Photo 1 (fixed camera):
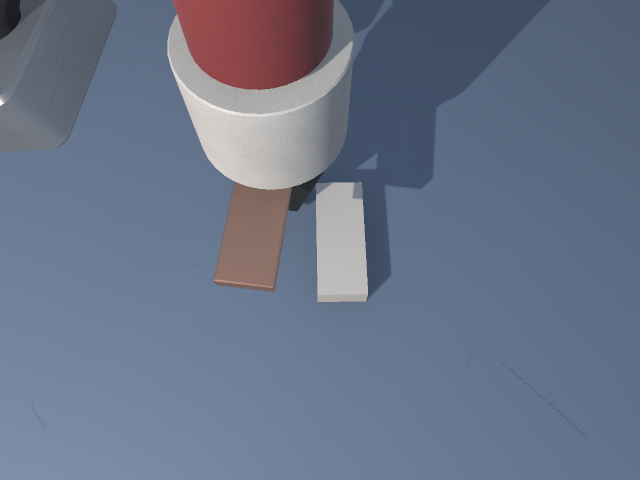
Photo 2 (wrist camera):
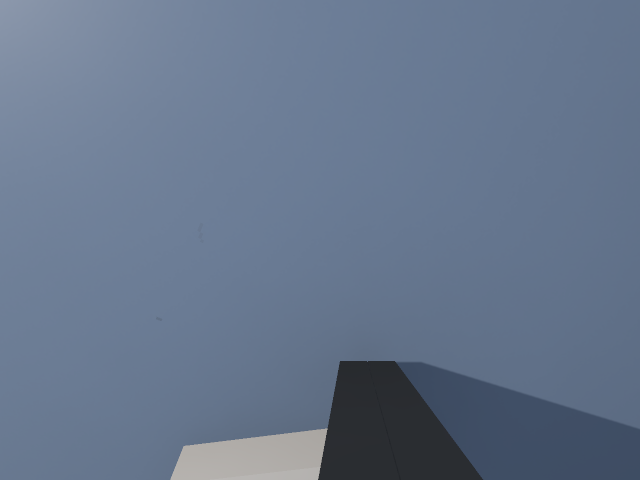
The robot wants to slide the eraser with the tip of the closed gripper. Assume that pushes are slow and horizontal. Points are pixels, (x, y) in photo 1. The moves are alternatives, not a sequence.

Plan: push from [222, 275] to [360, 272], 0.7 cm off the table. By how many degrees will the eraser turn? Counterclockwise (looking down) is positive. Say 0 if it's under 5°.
47

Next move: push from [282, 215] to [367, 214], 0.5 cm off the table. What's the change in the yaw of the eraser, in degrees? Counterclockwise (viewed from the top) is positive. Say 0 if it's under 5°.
-55

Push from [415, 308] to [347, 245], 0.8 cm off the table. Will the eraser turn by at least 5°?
Yes.

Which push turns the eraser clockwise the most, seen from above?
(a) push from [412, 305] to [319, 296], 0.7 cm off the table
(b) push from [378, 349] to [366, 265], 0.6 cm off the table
(a)

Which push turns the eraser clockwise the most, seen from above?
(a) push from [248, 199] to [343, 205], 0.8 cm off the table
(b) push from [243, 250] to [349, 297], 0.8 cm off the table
(a)

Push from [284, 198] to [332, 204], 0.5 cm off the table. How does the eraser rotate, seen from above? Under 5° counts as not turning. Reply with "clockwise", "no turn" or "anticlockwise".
clockwise
